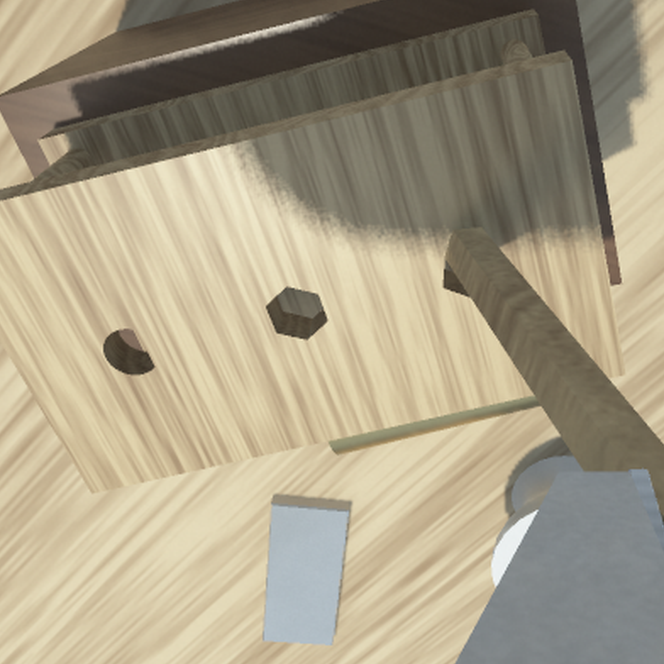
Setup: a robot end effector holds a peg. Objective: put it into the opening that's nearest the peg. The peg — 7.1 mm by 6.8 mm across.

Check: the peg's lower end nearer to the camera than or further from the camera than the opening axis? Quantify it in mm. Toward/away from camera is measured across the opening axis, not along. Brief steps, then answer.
Leading end at [467, 247], opening at [466, 274]
Gap along the axis ≈ 1.8 mm
Pushed straight in, it lands at [467, 242]
Its miss has a component of 31.2 px nearer to the camera
Scale that way ≈ 5.96 px/mm
Offset = 31.2 / 5.96 = 5.2 mm
Final answer: 5.2 mm nearer
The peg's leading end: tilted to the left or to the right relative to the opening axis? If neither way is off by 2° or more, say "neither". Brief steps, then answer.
Leading end at [467, 247]
50 mm back along its center line: [598, 424]
If it were straight, that would be at [490, 458]
The difference has a component of 111.4 px to the right
At about 10.36 px/mm, that's 111.4 / 10.36 = 10.8 mm
Its rear end leans asin(10.8 / 50) = 12° that way, so its leading end points to the left
Final answer: Left
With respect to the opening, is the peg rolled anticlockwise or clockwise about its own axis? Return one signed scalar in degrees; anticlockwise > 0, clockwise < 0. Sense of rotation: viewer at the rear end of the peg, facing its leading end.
-13
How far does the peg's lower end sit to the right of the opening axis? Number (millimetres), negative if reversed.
+0.5
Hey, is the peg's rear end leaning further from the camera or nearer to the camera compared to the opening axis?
Nearer
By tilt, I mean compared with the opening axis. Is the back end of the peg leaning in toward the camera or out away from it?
toward
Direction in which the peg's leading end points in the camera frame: [-0.27, -0.41, 0.87]
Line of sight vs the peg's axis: 25°
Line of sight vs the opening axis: 26°
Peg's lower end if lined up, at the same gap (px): [467, 279]
